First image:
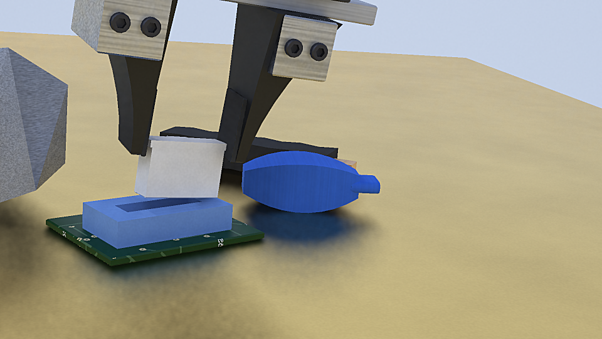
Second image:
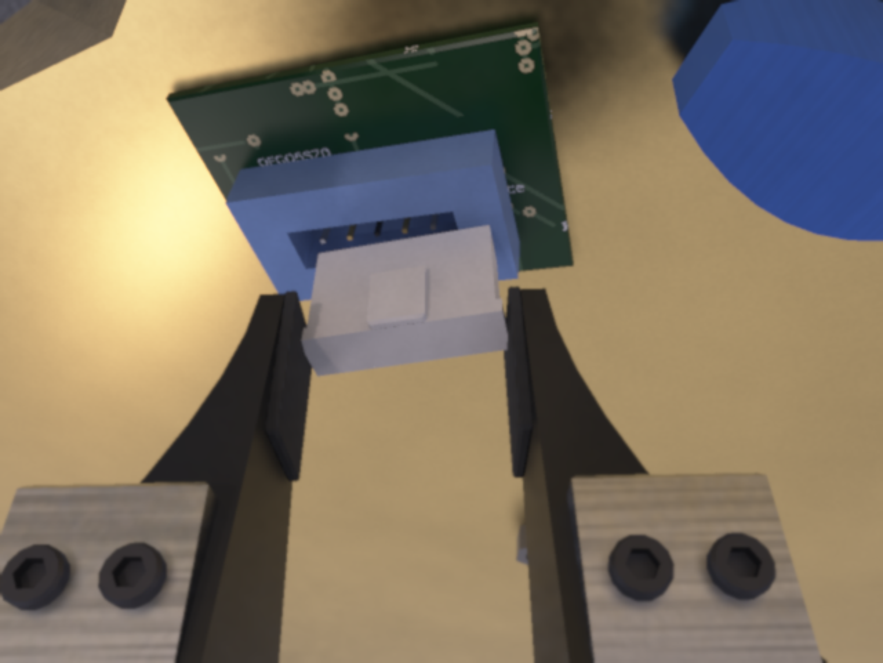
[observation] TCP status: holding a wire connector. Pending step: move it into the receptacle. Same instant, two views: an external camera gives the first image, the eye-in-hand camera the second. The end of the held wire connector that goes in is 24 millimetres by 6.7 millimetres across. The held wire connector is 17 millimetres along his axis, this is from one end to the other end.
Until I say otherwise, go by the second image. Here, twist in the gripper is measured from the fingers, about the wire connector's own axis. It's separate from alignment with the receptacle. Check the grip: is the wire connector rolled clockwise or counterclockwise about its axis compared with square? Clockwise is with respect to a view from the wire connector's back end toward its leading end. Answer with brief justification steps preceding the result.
Across its leading end, its midline runs from (326, 269) to (493, 242)
Square in the fingers, that would run from (322, 257) to (493, 254)
So it's rolled about 11° counterclockwise
=> counterclockwise
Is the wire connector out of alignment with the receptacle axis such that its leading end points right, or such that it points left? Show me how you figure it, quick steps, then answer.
Leading end at (408, 256)
10 mm back along its center line: (406, 307)
If it were straight, that would be at (398, 308)
The difference has a component of 7.8 px right
At about 7.65 px/mm, that's 7.8 / 7.65 = 1.0 mm
Its back end leans asin(1.0 / 10) = 6° that way, so its leading end points left
=> left
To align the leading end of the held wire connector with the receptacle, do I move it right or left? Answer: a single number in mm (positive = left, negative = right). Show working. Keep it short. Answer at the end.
Leading end at (408, 256), receptacle at (375, 241)
Gap along the axis ≈ 2.2 mm
Pushed straight in, it lands at (410, 245)
Its miss has a component of 35.0 px right
Scale that way ≈ 7.06 px/mm
Offset = 35.0 / 7.06 = 5.0 mm
=> 5.0
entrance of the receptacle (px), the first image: (159, 203)
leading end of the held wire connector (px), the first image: (176, 195)
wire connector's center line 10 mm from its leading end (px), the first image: (181, 161)
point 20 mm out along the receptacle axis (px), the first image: (161, 135)
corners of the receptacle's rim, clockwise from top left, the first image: (114, 205), (188, 195), (201, 201), (127, 212)
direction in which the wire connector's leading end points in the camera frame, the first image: [-0.16, 0.97, 0.16]
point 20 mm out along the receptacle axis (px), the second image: (349, 350)
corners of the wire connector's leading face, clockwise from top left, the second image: (318, 252), (489, 223), (496, 259), (333, 285)
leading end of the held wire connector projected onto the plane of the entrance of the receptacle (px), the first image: (176, 202)
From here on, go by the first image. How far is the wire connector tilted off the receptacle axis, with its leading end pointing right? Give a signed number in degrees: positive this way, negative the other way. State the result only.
-6
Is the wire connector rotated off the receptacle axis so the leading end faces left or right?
left
